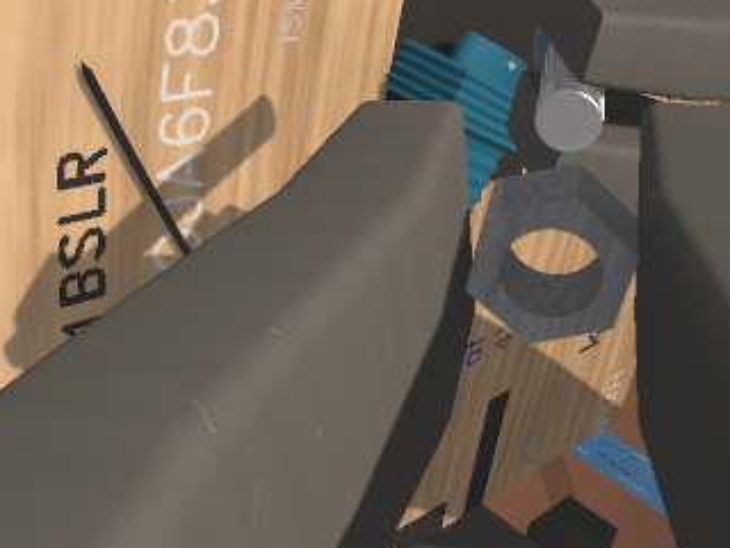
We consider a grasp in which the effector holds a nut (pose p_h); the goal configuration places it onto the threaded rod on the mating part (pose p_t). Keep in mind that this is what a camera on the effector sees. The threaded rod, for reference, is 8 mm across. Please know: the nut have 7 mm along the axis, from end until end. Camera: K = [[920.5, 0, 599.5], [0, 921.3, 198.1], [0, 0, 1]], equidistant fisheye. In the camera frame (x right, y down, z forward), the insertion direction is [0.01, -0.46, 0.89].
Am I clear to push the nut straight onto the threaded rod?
Yes. It's lined up and straight, so slide it straight on.

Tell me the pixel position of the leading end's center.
(555, 233)

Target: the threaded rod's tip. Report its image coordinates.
(568, 122)

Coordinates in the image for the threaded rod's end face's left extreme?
(534, 118)

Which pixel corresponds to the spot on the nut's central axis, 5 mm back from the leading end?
(552, 263)

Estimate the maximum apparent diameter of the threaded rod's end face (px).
68

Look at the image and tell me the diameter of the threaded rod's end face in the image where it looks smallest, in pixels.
62

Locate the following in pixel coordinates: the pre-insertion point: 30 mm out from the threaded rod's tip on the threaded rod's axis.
(552, 263)

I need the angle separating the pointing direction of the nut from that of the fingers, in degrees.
0

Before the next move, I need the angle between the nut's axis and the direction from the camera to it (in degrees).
30

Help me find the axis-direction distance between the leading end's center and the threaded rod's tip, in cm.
2.52

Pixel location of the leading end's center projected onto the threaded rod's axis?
(555, 234)

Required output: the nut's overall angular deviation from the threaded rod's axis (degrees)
0
